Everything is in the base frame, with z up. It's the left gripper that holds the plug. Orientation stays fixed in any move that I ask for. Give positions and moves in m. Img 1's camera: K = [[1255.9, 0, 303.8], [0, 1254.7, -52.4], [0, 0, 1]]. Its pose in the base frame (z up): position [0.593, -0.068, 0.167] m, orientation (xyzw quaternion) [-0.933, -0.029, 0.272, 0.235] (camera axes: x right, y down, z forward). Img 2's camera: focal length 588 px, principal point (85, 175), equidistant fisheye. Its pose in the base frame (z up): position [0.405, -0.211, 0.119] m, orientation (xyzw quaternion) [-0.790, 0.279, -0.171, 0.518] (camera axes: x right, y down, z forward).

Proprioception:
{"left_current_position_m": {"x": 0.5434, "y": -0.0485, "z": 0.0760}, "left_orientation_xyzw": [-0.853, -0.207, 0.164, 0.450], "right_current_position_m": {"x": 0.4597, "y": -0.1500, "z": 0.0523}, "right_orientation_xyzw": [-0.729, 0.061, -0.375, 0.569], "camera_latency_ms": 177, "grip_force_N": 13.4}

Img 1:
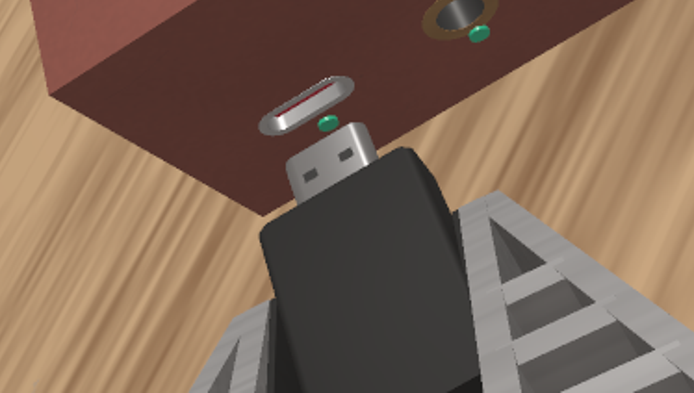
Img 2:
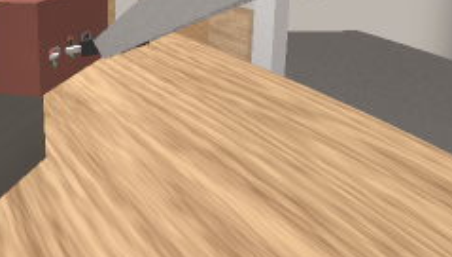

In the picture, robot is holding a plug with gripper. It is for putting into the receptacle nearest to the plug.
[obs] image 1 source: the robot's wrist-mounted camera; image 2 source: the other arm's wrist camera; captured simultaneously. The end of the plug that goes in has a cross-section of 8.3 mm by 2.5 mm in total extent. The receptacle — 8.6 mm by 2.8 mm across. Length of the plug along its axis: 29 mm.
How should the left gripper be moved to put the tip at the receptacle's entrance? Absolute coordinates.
{"x": 0.5397, "y": -0.0441, "z": 0.0747}
